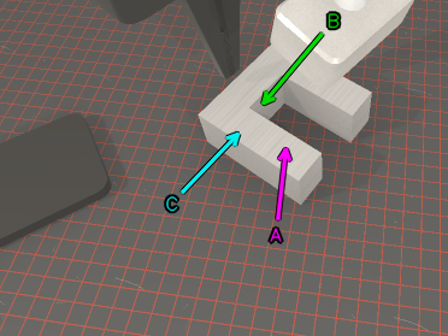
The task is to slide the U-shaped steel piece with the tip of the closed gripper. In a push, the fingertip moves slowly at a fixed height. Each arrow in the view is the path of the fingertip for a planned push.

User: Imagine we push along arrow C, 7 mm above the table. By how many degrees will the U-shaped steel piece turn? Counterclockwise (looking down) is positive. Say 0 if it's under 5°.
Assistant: -12
